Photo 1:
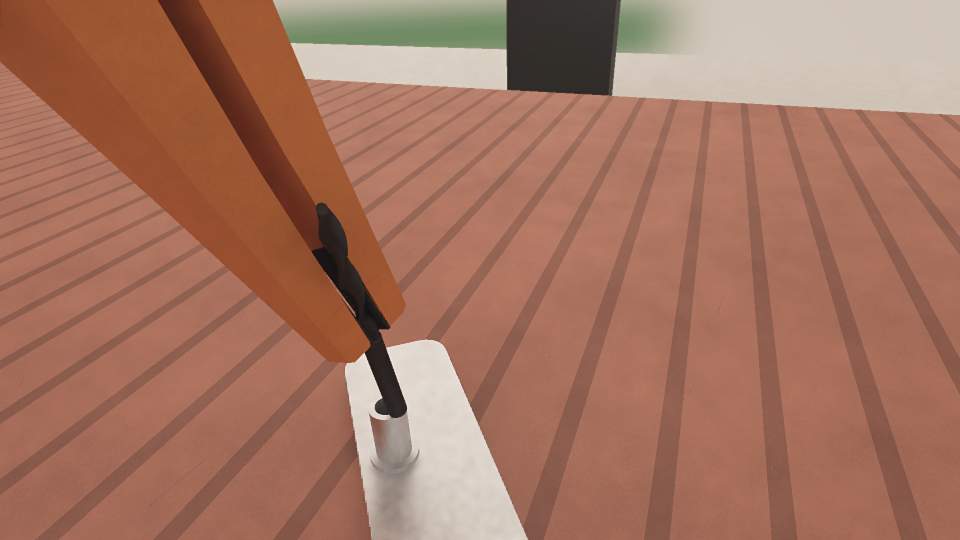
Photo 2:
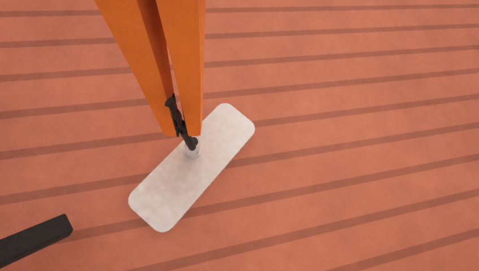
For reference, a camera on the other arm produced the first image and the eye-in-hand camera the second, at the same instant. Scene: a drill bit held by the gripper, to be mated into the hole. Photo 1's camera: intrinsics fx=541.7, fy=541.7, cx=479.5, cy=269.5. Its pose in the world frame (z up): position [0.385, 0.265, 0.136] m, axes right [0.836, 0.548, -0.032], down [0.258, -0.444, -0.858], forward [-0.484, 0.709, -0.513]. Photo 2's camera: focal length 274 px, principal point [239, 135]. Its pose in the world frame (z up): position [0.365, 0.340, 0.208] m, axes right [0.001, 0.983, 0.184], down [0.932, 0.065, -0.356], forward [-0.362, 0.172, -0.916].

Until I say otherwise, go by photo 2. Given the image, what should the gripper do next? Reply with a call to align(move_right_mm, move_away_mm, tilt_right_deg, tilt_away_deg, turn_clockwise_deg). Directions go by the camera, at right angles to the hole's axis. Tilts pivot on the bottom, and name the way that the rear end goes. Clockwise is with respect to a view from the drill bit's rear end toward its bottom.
align(0.2, 4.3, 11, 0, 0)

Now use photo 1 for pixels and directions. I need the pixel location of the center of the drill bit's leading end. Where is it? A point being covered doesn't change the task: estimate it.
[398, 410]

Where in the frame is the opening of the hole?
[387, 405]

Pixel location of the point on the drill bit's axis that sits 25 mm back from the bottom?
[375, 350]

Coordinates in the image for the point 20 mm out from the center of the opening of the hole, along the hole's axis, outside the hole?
[377, 349]

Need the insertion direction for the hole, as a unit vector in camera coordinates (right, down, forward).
[0.03, 0.86, 0.51]

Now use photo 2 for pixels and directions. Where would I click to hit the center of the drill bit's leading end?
[192, 147]

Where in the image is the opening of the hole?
[193, 141]

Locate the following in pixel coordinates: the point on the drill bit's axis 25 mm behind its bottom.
[185, 134]

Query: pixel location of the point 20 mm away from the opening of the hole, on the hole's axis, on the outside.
[193, 130]

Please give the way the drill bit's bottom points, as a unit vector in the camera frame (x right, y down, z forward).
[0.00, 0.36, 0.93]

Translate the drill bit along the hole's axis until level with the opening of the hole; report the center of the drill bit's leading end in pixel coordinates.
[192, 147]

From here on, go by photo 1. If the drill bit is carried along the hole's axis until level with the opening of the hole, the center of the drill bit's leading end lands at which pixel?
[398, 412]

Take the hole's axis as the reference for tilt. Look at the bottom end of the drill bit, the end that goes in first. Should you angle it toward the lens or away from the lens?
toward

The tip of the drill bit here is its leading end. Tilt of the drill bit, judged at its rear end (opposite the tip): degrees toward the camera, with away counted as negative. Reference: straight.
7.4°
